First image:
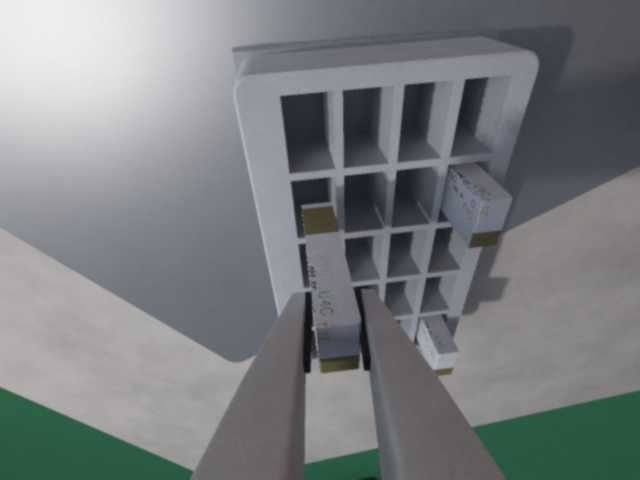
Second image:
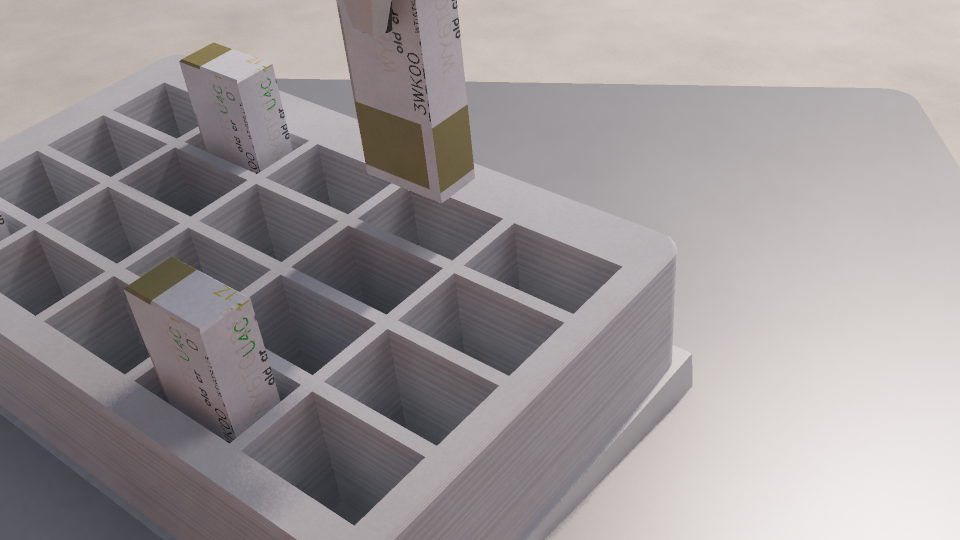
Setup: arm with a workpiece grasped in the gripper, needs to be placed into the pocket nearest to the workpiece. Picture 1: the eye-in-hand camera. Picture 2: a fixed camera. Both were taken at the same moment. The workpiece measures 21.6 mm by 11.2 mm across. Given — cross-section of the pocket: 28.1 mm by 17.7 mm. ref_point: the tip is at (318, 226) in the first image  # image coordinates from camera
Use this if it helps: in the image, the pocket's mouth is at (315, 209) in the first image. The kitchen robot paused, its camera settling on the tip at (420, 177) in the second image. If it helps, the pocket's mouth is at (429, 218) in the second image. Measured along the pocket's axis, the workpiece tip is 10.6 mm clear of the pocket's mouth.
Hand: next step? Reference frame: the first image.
It's lined up and straight, so slide it straight in.

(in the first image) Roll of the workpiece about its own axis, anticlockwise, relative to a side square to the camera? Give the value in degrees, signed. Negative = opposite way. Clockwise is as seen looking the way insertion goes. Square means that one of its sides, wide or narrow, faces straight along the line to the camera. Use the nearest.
-4
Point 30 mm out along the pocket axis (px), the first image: (324, 257)
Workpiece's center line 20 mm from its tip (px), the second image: (409, 96)
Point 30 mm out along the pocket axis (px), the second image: (413, 101)
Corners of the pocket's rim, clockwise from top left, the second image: (357, 218), (409, 180), (503, 218), (452, 260)
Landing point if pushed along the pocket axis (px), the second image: (426, 217)
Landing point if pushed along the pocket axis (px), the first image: (315, 211)

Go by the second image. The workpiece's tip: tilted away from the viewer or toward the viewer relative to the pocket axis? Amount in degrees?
0°
